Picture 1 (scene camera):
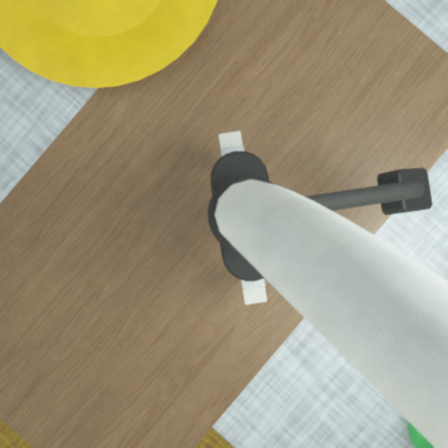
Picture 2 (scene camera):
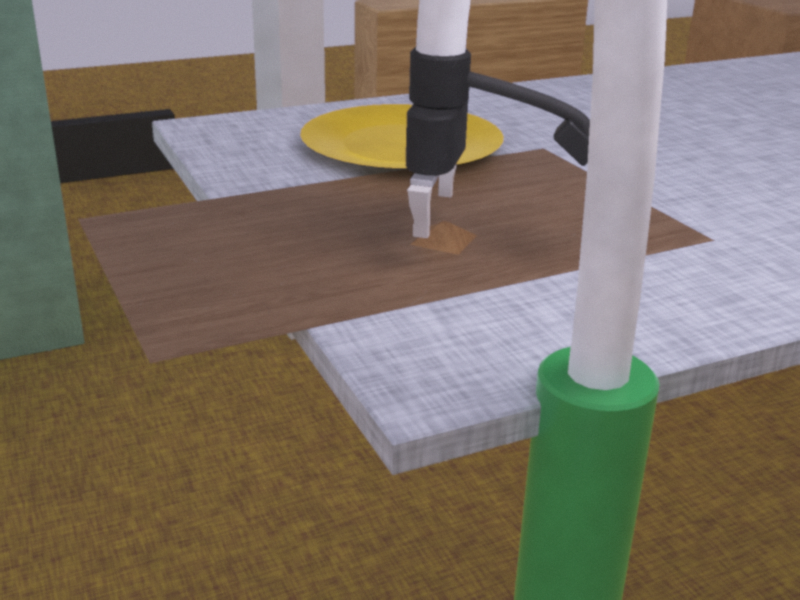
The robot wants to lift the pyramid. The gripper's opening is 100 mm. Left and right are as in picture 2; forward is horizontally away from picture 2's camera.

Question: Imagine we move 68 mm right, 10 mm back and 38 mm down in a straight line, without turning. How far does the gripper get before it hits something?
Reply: About 62 mm
